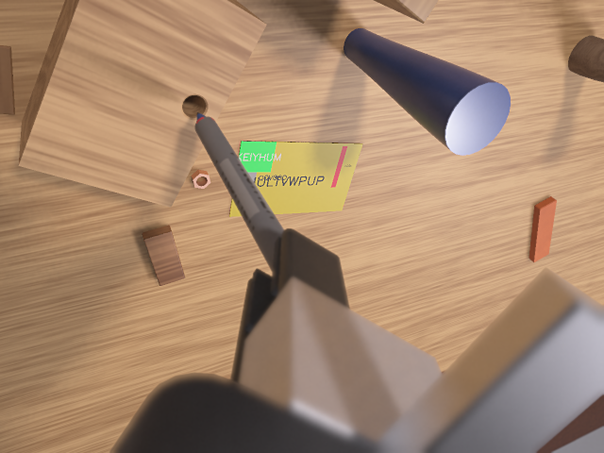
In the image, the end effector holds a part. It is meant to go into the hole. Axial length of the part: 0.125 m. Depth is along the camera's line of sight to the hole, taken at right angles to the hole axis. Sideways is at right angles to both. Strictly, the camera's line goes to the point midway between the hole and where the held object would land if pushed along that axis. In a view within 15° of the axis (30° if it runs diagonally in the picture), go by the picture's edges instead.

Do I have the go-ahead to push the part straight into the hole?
Yes. It's lined up and straight, so push it straight in.
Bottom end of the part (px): (197, 113)
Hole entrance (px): (194, 107)
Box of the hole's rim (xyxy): [182, 95, 206, 118]
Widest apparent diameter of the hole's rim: 24 px
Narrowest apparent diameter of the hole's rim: 23 px
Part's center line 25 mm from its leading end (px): (213, 139)
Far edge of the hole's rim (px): (200, 116)
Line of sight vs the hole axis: 25.9°
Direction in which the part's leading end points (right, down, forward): [-0.40, -0.58, 0.71]
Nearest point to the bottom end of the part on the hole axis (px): (198, 113)
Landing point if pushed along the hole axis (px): (194, 107)
